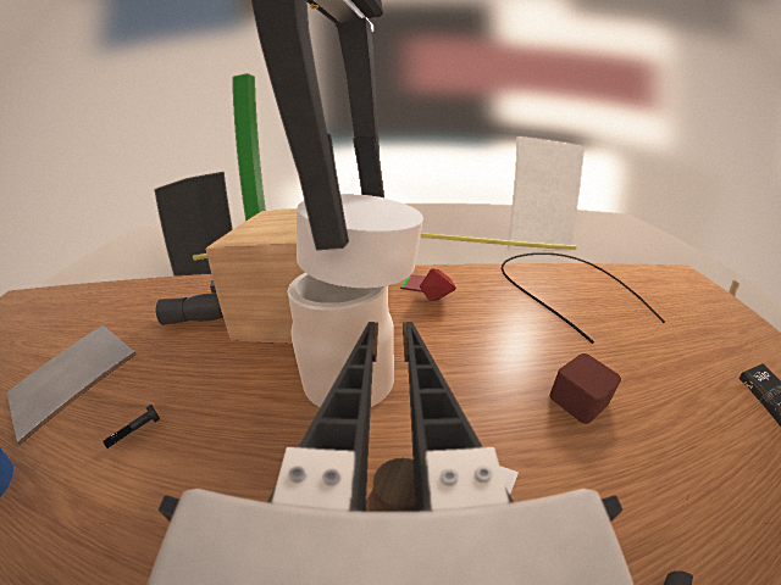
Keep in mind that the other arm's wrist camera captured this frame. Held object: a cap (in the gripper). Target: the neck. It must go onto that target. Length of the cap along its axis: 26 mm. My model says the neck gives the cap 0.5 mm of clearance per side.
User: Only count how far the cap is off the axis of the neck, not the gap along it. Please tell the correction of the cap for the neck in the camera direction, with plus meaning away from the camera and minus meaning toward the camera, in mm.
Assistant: +3.9 mm
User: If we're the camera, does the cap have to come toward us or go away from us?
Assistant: away from us
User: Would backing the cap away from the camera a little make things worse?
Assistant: No
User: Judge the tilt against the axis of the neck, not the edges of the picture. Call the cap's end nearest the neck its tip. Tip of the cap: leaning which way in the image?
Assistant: Left
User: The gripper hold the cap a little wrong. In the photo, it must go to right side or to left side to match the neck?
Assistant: Left side
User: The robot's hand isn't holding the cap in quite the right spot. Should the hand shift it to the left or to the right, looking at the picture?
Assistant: It should shift it to the left.
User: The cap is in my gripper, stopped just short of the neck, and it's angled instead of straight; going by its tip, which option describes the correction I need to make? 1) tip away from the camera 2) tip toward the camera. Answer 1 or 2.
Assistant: 2
